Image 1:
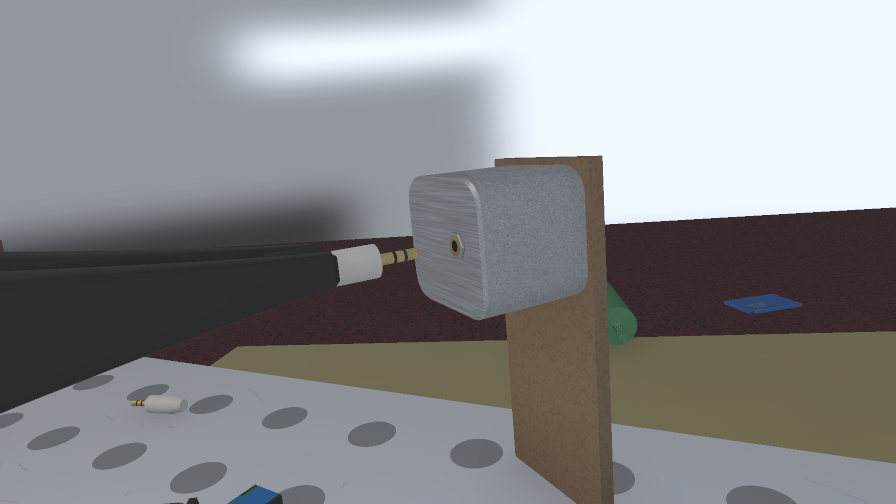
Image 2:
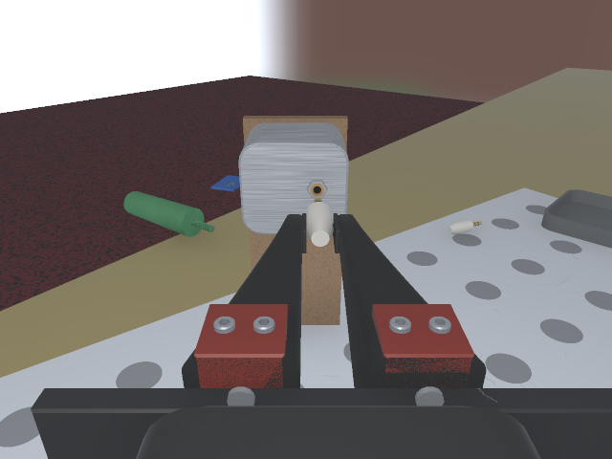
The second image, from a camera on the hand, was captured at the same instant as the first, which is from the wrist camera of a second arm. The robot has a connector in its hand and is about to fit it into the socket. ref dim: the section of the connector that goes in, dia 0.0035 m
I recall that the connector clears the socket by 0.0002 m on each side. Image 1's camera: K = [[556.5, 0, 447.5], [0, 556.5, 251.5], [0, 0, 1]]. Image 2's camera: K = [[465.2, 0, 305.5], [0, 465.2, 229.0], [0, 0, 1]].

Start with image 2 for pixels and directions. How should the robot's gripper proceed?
It's lined up and straight, so slide it straight in.
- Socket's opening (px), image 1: (454, 246)
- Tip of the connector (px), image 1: (417, 252)
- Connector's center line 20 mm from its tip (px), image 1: (356, 264)
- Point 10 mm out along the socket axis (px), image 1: (427, 251)
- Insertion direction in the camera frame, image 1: [0.88, -0.17, 0.45]
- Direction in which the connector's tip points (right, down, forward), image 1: [0.88, -0.17, 0.45]
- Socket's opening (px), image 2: (317, 189)
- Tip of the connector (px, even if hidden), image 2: (317, 200)
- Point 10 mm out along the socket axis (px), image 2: (317, 197)
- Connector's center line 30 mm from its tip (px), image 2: (319, 230)
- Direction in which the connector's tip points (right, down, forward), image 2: [0.00, -0.43, 0.90]
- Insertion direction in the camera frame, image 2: [0.00, -0.43, 0.90]
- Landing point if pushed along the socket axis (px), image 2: (317, 189)
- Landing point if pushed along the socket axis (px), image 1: (454, 245)
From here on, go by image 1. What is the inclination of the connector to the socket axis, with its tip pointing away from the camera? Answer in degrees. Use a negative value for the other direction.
0
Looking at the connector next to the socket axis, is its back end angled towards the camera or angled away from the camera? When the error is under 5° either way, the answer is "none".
none
